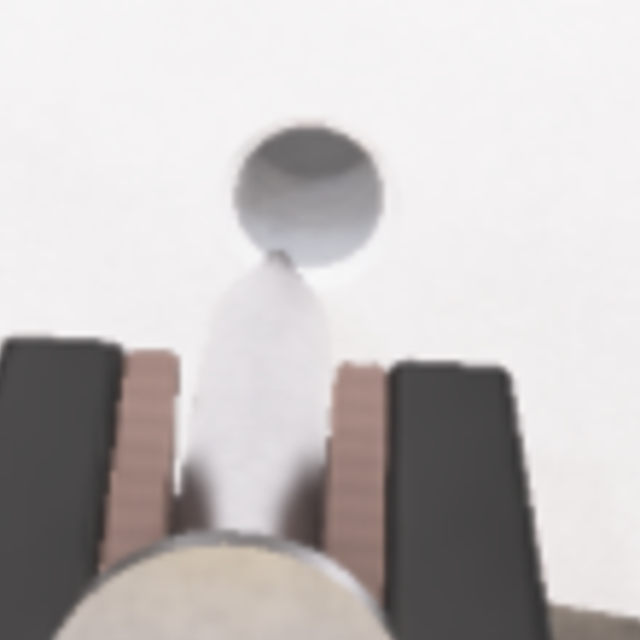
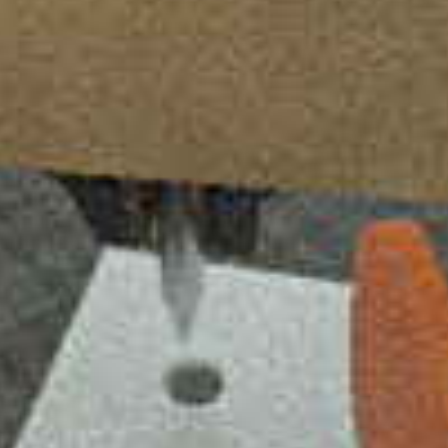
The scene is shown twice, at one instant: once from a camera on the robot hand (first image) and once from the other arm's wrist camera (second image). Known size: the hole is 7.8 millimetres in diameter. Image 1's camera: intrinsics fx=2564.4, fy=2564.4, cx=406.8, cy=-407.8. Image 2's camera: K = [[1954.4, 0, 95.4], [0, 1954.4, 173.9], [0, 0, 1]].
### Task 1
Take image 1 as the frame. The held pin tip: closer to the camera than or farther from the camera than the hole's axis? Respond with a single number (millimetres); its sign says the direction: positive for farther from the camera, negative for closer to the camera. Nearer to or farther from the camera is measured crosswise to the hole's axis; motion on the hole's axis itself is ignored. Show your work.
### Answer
Image 1: tip at (278, 257), hole at (308, 203)
Image 2: tip at (183, 339), hole at (194, 381)
Let g be the gap along the axis, d the offset away from image 1's camera, and s the offset to the right in image 1
s ≈ -1.3 mm
In image 1 it looks 2.6 mm out along the axis: 0.38 g + 0.93 d + 0.01 s = 2.6
In image 2 it looks 5.5 mm out along the axis: 0.72 g - 0.68 d - 0.11 s = 5.5
Solving: g = 7.3 mm, d = -0.2 mm
So: -0.2
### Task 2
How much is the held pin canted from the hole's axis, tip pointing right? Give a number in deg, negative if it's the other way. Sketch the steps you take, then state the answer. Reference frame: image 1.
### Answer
Tip at (278, 257)
30 mm back along its center line: (239, 587)
If it were straight, that would be at (248, 593)
The difference has a component of 9.4 px left
At about 27.3 px/mm, that's 9.4 / 27.3 = 0.3 mm
Its tail end leans asin(0.3 / 30) = 1° that way, so its tip points right
So: 1
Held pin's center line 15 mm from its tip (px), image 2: (180, 252)
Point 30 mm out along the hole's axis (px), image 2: (190, 207)
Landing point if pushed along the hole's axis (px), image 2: (184, 380)
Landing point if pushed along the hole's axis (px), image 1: (283, 199)
